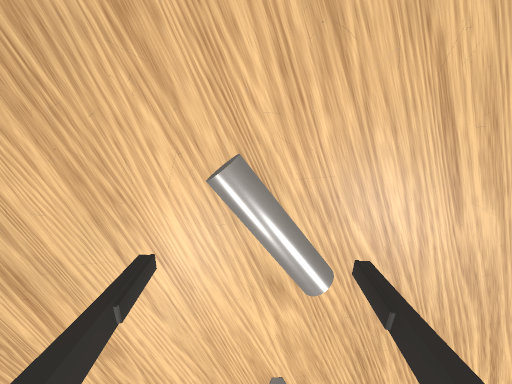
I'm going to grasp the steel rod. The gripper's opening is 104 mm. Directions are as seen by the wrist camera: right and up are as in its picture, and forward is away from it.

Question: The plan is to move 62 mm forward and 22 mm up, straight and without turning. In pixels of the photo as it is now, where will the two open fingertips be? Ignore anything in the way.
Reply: (190, 209) and (319, 213)

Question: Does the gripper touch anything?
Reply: Yes.
